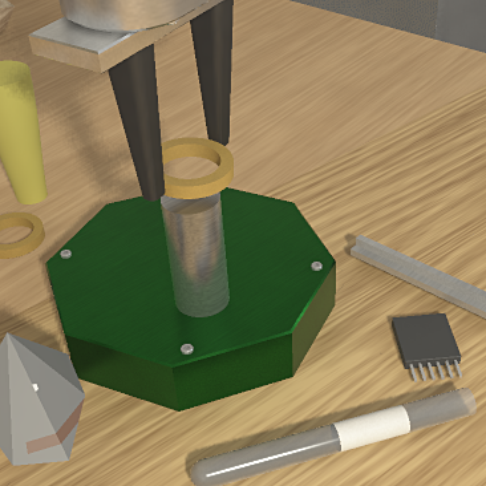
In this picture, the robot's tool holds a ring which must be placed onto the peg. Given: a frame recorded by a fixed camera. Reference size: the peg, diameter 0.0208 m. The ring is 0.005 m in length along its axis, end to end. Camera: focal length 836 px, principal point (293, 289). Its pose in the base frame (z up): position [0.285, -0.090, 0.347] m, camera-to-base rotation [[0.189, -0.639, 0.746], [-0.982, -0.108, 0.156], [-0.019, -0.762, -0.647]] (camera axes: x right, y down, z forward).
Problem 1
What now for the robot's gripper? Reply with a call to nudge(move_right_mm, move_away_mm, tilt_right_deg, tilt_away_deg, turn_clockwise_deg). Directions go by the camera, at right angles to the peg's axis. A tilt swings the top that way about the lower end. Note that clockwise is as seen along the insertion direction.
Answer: nudge(-0.7, 0.7, -3, 2, 0)
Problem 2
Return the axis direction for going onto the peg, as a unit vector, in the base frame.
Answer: [0.00, 0.00, -1.00]
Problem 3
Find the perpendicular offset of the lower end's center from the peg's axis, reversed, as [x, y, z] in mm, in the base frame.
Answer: [0.4, 0.9, 0.0]
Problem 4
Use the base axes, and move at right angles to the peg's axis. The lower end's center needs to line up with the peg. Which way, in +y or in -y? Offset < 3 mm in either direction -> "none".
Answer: none
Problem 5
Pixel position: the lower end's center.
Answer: (189, 173)
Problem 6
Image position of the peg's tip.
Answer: (190, 197)
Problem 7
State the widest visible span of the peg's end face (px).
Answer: 60
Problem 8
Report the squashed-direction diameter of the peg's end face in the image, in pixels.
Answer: 33
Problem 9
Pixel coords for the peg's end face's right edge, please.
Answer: (220, 194)
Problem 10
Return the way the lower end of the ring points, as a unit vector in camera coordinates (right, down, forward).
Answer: [-0.03, 0.75, 0.67]
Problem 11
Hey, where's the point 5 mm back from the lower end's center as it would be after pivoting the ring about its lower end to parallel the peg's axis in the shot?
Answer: (188, 161)
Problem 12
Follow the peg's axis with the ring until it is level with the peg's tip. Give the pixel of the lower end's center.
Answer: (192, 198)
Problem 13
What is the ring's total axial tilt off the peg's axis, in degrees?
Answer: 3.2
